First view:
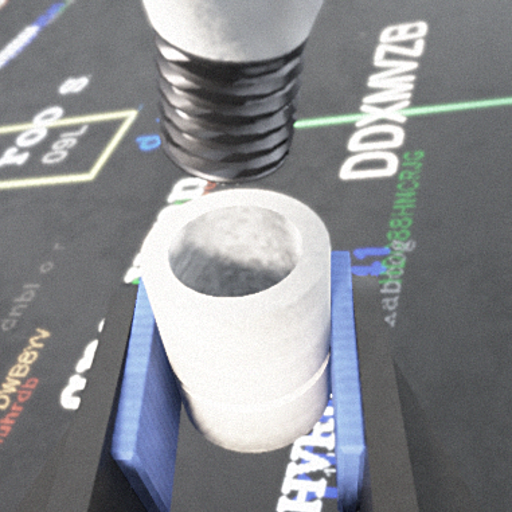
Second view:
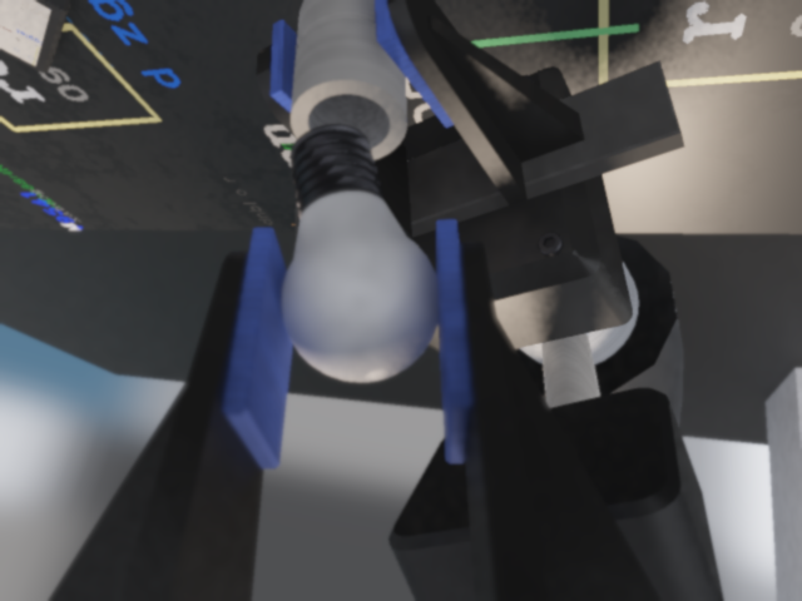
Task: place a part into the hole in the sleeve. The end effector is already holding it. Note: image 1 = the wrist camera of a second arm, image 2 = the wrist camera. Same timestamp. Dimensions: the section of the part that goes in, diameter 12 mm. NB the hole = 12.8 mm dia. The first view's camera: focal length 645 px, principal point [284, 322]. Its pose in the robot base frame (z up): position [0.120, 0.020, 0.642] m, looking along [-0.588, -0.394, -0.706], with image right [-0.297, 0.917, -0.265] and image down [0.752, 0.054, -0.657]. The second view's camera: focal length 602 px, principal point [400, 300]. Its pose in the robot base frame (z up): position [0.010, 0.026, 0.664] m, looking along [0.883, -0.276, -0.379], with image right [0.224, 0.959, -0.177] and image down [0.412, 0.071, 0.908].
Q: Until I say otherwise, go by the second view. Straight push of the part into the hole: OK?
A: No. Tilt the part's tail end 11 degrees left, pivoting on its leading end. Shift the part 3 mm right and 4 mm to the far side. Then push it straight in.
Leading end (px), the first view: [226, 142]
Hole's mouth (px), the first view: [234, 248]
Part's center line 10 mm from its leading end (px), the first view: [230, 38]
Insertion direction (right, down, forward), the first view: [0.06, 0.65, 0.75]
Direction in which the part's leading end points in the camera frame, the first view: [-0.10, 0.57, 0.82]
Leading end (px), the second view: [330, 151]
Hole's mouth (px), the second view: [349, 125]
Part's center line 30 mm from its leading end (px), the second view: [369, 339]
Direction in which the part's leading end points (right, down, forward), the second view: [-0.21, -0.87, 0.44]
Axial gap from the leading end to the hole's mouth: 9 mm
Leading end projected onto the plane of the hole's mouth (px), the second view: [332, 106]
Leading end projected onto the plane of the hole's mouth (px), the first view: [237, 217]
